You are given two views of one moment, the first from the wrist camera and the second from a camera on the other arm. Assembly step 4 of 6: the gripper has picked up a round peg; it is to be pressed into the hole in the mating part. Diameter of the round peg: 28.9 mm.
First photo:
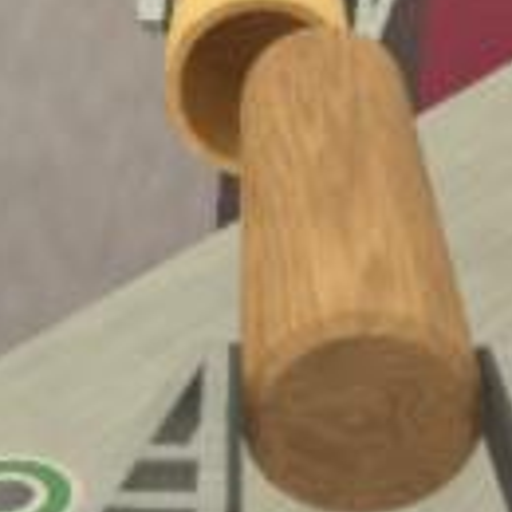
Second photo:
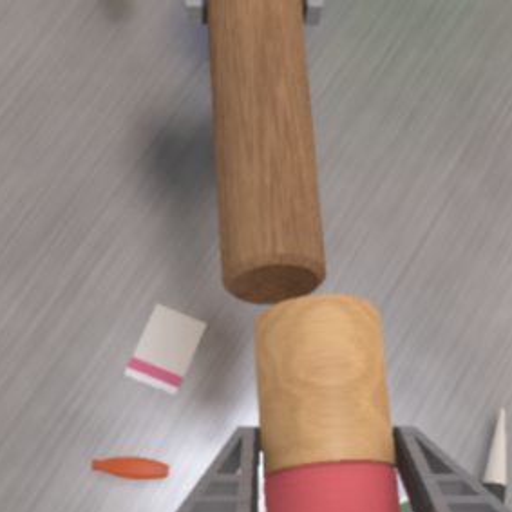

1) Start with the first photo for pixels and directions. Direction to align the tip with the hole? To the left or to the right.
left

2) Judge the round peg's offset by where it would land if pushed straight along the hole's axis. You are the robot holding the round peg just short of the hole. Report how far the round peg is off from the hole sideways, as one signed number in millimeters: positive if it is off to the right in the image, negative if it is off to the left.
+11.0 mm

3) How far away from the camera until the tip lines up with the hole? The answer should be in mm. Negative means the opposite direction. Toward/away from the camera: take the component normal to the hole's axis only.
0.5

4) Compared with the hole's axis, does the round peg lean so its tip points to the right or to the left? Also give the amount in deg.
0 deg
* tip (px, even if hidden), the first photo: (323, 102)
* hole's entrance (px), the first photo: (260, 89)
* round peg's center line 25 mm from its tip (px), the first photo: (330, 160)
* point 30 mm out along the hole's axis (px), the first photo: (262, 156)
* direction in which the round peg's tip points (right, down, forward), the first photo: [0.01, -0.54, 0.84]
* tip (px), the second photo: (274, 285)
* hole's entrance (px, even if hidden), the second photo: (315, 321)
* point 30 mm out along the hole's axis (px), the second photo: (307, 223)
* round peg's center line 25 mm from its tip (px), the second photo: (268, 204)
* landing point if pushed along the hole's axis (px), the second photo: (277, 320)
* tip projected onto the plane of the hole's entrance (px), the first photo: (320, 81)
